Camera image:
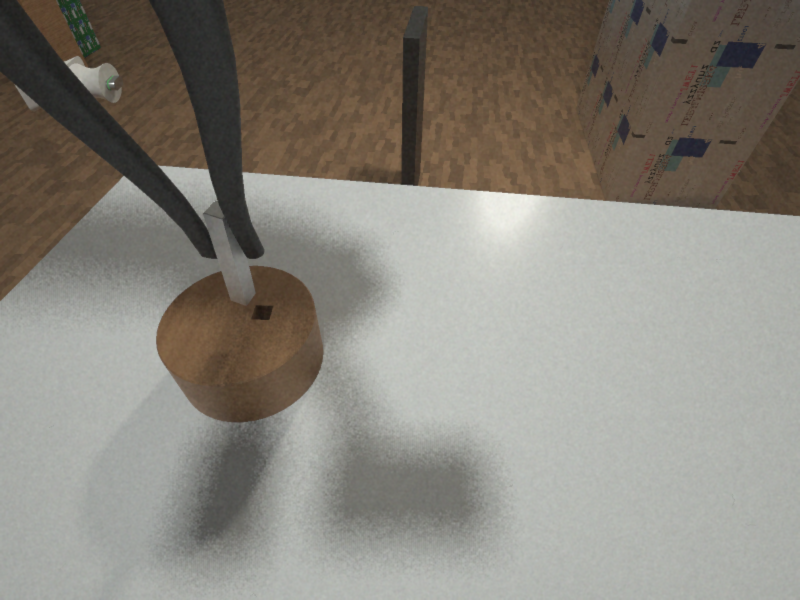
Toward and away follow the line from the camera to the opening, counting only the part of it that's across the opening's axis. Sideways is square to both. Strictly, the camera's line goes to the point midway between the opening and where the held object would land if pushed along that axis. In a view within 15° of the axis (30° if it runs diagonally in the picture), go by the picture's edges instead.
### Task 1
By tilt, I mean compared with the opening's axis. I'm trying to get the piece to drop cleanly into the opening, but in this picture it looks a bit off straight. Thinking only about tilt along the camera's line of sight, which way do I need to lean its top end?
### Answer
Away from the camera
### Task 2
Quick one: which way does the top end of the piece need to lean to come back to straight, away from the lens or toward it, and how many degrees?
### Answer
Away from the lens, 6°
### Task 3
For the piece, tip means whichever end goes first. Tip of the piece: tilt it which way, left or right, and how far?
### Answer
3° to the right
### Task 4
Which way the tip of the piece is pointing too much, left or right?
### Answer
It points too much to the left.
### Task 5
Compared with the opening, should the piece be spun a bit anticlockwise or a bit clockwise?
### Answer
anticlockwise
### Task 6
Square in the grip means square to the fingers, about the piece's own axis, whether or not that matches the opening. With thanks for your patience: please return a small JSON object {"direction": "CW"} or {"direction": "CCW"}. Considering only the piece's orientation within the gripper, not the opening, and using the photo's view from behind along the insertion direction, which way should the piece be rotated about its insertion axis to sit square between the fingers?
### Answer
{"direction": "CCW"}
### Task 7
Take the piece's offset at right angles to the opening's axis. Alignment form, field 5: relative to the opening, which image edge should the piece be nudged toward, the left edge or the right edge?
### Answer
Right edge
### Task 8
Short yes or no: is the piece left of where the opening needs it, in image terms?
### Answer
Yes
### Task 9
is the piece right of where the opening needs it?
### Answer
no
